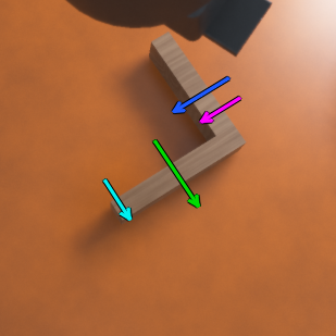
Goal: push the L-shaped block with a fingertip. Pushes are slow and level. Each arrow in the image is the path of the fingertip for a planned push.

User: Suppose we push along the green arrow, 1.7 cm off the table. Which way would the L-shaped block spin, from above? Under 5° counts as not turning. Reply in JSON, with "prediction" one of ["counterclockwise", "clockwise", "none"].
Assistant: {"prediction": "counterclockwise"}
